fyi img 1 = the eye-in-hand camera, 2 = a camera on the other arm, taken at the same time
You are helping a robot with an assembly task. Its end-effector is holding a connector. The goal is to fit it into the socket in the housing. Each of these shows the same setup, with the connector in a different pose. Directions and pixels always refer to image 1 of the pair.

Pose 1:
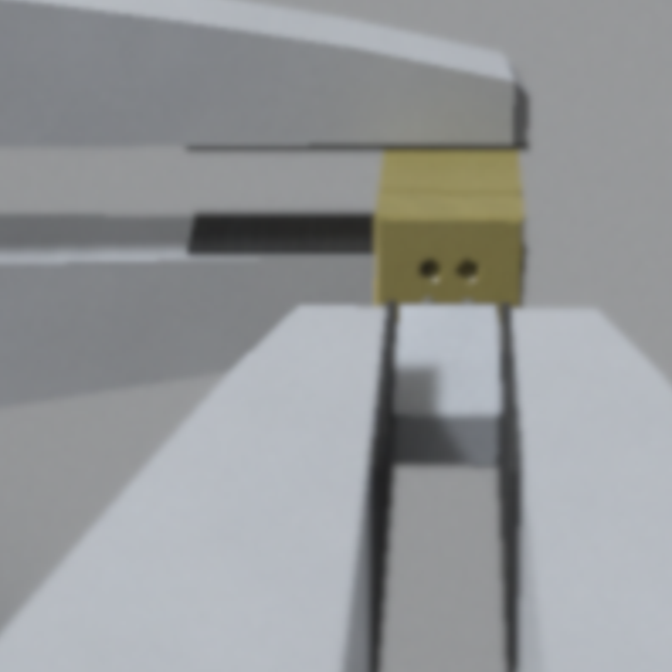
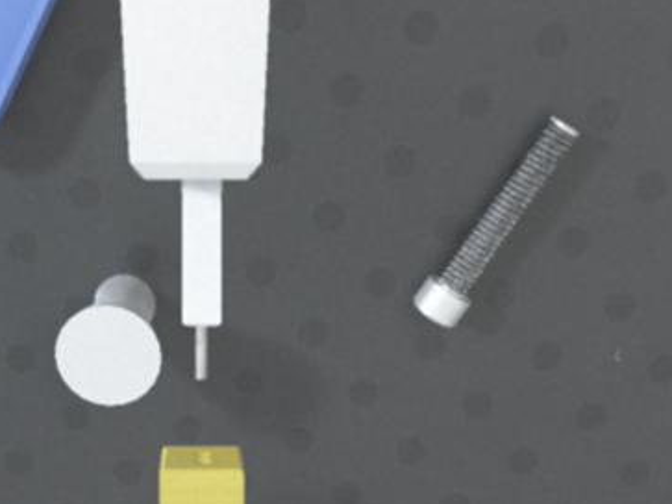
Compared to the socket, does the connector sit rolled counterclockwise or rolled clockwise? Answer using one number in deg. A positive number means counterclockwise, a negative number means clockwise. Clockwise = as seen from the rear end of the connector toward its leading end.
0
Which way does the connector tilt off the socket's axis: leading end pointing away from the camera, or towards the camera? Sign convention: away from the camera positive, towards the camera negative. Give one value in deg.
0
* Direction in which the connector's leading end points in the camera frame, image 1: [-0.03, -0.24, 0.97]

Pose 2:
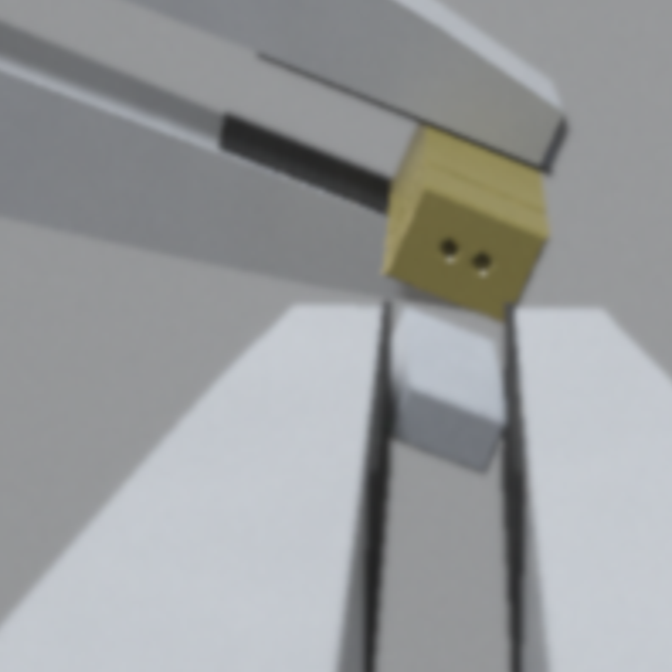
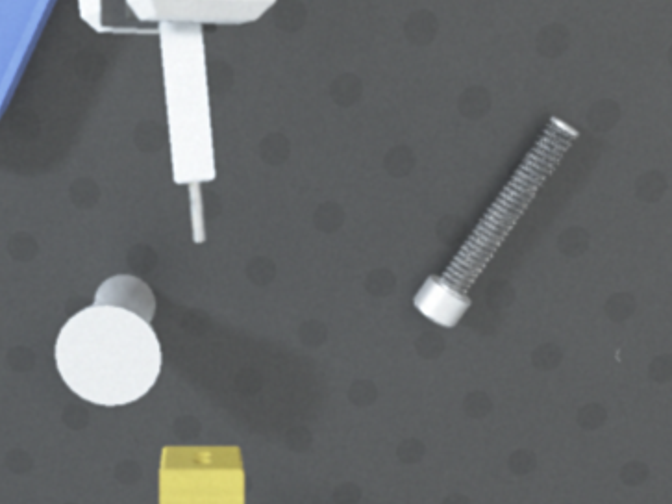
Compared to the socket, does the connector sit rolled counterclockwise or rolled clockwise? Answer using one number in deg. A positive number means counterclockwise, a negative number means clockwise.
1
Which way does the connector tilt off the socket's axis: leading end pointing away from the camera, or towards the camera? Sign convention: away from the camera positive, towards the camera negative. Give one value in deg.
5
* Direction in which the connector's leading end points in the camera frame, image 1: [-0.06, -0.15, 0.99]

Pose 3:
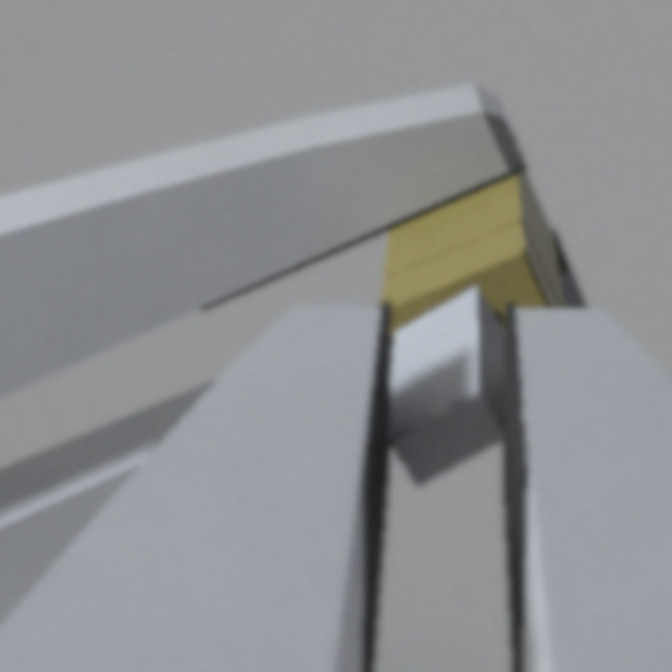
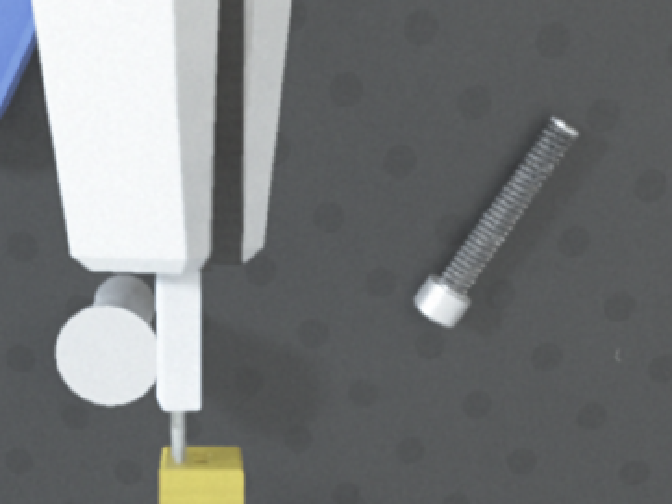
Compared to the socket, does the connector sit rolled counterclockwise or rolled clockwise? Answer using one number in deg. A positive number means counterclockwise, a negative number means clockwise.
7
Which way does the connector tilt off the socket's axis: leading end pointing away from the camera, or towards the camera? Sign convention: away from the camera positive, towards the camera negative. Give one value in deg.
0
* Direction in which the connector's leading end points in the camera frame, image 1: [-0.03, -0.24, 0.97]
